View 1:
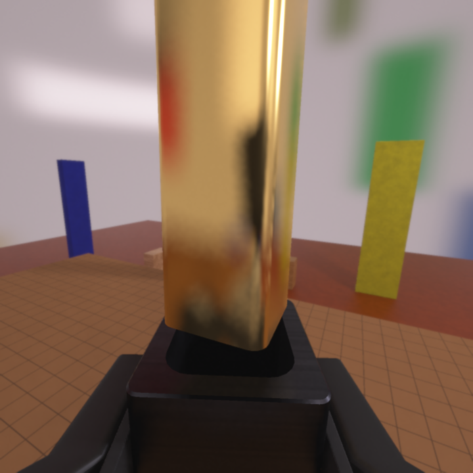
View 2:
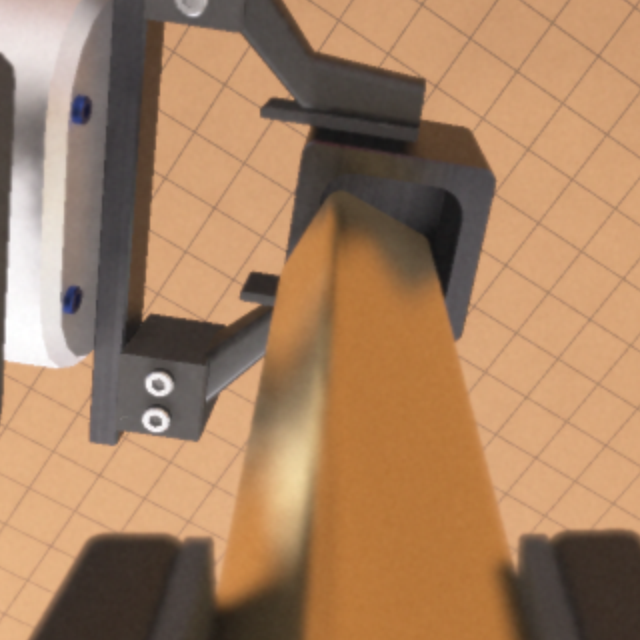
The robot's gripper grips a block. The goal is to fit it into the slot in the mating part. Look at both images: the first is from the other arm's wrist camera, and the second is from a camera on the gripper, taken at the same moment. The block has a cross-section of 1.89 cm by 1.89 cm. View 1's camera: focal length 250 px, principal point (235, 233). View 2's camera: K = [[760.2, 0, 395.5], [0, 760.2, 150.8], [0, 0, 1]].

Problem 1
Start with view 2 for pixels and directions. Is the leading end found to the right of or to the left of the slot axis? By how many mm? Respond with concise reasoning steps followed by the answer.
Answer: Leading end at (355, 261), slot at (385, 247)
Gap along the axis ≈ 8.2 mm
Pushed straight in, it lands at (356, 241)
Its miss has a component of 29.0 px to the left
Scale that way ≈ 5.77 px/mm
Offset = 29.0 / 5.77 = 5.0 mm
So: 5.0 mm left
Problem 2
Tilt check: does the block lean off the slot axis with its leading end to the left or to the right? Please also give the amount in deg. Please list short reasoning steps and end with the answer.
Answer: Leading end at (355, 261)
50 mm back along its center line: (359, 465)
If it were straight, that would be at (344, 464)
The difference has a component of 15.5 px to the right
At about 10.06 px/mm, that's 15.5 / 10.06 = 1.5 mm
Its rear end leans asin(1.5 / 50) = 2° that way, so its leading end points to the left
So: 2° left
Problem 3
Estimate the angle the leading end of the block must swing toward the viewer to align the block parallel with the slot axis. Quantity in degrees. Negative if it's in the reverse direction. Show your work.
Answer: If it were straight, the block would be seen about 24° from end-on
It's seen about 24° from end-on
Its rear end leans 24 - 24 = 0°
So: 0
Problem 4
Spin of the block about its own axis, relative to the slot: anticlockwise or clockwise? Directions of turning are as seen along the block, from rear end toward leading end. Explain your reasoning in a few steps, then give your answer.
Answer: Across its leading end, its midline runs from (304, 233) to (404, 288)
Matched to the slot, that would run from (297, 252) to (412, 269)
So it's rolled about 22° clockwise
So: Clockwise
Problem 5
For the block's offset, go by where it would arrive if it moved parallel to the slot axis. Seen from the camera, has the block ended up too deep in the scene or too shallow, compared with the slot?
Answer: Too shallow
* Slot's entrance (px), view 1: (231, 332)
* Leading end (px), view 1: (230, 311)
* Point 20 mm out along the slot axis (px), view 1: (233, 245)
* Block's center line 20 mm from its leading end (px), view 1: (232, 207)
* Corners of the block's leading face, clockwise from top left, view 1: (158, 323), (210, 285), (289, 300), (263, 354)
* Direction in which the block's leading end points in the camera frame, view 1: [-0.02, 0.98, 0.19]
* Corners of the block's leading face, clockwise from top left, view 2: (335, 185), (435, 242), (374, 332), (275, 279)
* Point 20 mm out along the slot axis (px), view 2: (387, 299)
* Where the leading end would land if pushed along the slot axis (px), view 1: (229, 347)
